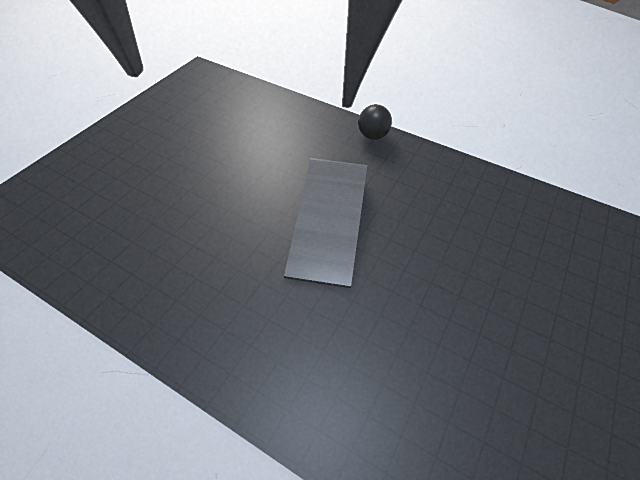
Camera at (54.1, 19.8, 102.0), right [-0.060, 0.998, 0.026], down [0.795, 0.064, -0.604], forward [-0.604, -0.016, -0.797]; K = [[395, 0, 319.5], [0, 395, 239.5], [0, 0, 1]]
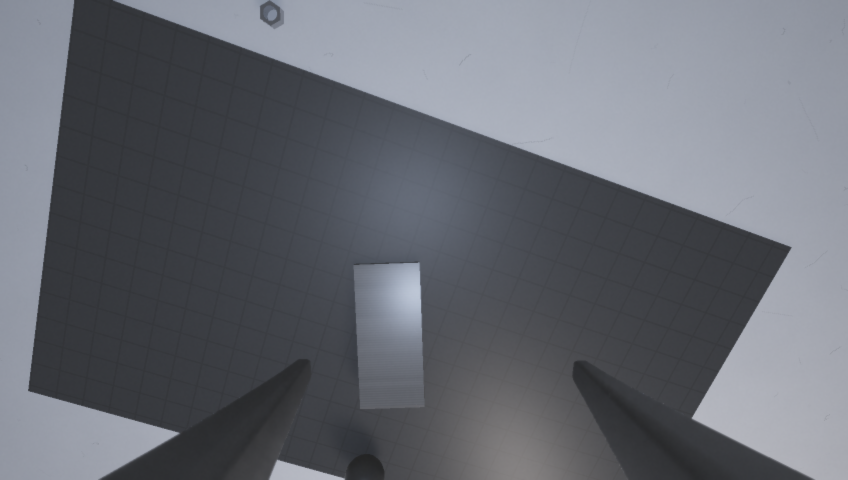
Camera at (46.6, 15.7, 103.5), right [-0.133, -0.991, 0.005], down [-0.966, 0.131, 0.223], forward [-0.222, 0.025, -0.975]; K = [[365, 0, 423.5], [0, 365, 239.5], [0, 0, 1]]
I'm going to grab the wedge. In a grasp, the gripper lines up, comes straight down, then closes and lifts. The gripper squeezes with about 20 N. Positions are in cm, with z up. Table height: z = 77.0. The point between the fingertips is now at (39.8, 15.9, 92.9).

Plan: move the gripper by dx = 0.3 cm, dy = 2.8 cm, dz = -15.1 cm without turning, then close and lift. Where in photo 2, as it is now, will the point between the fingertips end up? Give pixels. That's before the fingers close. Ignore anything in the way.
(392, 252)

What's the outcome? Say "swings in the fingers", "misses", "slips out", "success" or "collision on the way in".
misses

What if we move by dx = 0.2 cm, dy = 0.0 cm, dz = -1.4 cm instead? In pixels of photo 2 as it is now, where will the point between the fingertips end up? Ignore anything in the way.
(439, 343)

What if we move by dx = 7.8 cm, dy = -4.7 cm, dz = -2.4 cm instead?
(546, 105)
